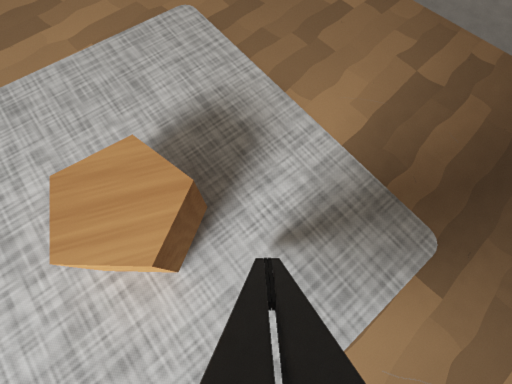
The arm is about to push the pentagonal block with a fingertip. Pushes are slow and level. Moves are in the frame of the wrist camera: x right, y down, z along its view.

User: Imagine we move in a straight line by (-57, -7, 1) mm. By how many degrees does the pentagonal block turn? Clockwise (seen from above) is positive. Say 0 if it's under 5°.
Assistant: 16

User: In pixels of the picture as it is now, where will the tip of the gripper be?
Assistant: (166, 248)

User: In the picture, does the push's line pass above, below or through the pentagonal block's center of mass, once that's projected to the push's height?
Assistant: Below it

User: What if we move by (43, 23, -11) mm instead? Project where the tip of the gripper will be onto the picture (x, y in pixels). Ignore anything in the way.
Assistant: (349, 311)

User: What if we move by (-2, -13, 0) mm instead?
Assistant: (263, 239)
